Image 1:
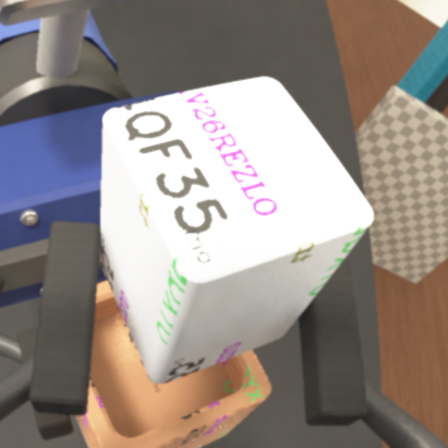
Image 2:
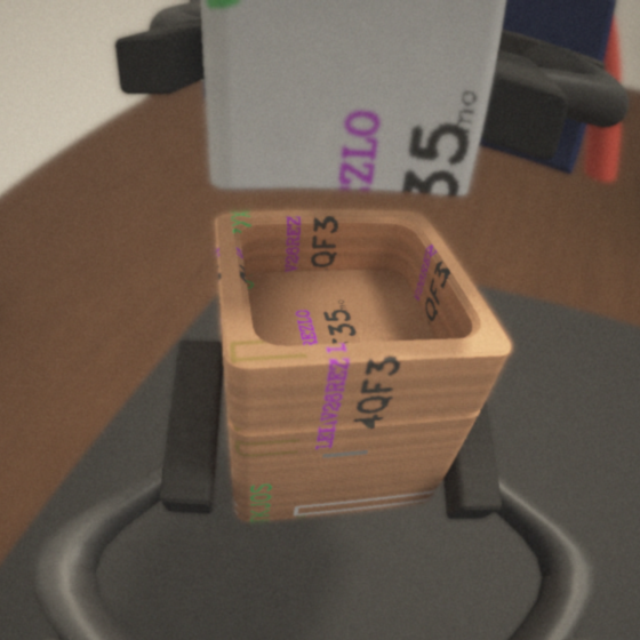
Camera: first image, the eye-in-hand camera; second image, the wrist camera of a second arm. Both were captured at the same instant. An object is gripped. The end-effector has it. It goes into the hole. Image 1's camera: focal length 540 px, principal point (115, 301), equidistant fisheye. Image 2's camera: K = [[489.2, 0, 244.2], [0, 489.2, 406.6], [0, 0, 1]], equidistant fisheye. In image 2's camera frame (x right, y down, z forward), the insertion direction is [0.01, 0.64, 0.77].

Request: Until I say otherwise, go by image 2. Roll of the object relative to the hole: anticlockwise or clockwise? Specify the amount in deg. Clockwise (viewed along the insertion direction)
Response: 2 degrees clockwise
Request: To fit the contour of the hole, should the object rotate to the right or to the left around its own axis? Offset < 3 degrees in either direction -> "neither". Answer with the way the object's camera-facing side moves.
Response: neither
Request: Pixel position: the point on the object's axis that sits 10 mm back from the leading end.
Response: (330, 65)
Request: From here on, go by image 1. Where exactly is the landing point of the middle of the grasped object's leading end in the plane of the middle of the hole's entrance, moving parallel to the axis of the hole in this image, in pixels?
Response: (178, 334)
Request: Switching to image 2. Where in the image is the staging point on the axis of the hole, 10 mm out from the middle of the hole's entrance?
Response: (358, 205)
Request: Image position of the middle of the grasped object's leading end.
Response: (325, 145)
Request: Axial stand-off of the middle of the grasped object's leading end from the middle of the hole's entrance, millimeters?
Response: 18.9 mm
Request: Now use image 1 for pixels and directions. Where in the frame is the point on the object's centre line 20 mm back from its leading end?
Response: (214, 233)
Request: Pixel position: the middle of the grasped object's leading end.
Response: (192, 294)
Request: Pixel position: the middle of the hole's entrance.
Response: (157, 348)
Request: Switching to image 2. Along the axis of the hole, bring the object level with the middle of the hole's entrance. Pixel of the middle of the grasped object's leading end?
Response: (314, 272)
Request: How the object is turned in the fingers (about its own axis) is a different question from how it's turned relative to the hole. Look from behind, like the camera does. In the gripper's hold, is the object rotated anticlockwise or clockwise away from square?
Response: It's rotated anticlockwise by 25 degrees.
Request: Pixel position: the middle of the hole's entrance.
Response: (349, 267)
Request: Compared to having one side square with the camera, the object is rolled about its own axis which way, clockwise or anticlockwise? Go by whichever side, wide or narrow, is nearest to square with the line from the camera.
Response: anticlockwise
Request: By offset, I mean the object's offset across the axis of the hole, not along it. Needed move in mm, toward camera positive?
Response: -2.6 mm
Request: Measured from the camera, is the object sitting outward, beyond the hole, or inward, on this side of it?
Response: Inward
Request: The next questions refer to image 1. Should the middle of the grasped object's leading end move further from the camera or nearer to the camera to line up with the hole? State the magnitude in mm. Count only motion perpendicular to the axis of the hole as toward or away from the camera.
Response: 4.5 mm nearer
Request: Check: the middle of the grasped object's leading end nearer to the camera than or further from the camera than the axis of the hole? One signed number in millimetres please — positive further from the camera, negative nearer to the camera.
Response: 4.5
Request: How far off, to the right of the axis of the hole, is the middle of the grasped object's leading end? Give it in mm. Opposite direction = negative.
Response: 3.1
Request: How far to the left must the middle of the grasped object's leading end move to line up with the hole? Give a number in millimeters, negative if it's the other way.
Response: 3.1
